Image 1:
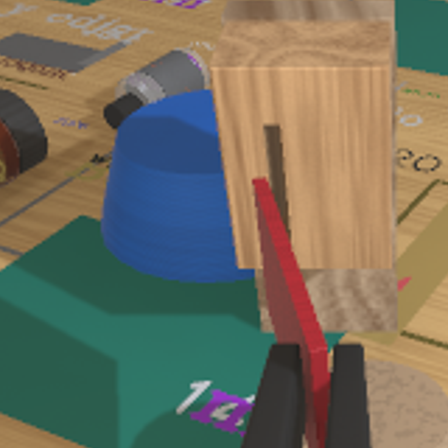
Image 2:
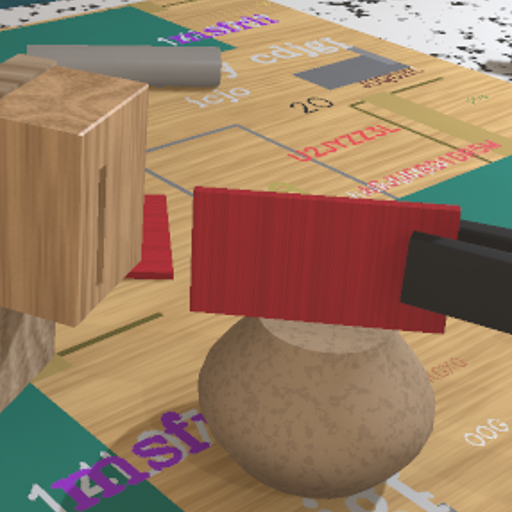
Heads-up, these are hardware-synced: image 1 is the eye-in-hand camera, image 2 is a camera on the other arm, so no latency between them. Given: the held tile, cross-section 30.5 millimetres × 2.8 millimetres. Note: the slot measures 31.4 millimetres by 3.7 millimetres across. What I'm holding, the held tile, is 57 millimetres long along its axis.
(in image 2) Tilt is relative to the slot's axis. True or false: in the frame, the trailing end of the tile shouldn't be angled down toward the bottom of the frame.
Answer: False

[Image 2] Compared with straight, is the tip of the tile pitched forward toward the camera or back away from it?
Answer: The tip is pitched forward toward the camera.

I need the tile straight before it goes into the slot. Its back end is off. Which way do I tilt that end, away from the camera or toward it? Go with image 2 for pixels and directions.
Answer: Toward the camera.
